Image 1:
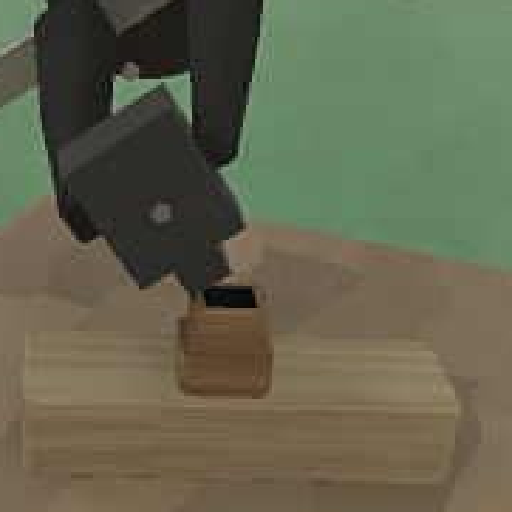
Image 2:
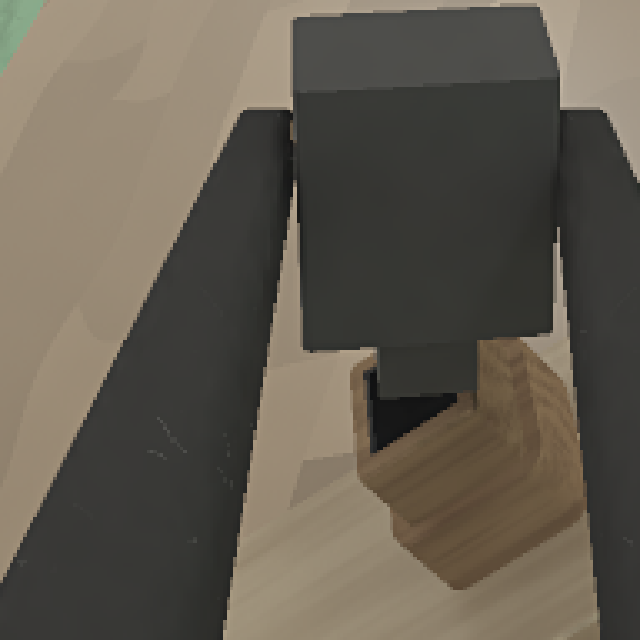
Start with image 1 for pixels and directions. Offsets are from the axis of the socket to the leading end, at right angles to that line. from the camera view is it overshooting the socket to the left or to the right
to the left

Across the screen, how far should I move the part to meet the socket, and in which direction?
5 mm to the right

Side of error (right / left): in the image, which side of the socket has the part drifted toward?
Left

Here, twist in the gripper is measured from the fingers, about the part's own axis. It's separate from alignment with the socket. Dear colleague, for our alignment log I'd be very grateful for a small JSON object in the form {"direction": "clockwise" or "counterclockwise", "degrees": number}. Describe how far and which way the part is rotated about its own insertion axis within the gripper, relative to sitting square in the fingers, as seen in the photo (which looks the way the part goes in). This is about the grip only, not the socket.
{"direction": "counterclockwise", "degrees": 5.9}

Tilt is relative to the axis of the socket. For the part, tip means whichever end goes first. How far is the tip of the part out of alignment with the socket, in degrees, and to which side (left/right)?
34.5 degrees, right

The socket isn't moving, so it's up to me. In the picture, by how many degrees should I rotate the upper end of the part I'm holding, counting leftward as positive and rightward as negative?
-34.5°

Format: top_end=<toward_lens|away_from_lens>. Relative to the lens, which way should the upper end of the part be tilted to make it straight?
top_end=away_from_lens

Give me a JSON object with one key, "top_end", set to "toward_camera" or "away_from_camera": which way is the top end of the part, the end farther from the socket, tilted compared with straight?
{"top_end": "toward_camera"}

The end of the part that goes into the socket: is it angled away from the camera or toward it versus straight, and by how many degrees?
Away from the camera, 11.0°

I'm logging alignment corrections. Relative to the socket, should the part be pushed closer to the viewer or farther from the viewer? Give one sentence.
It should be pushed closer to the viewer.
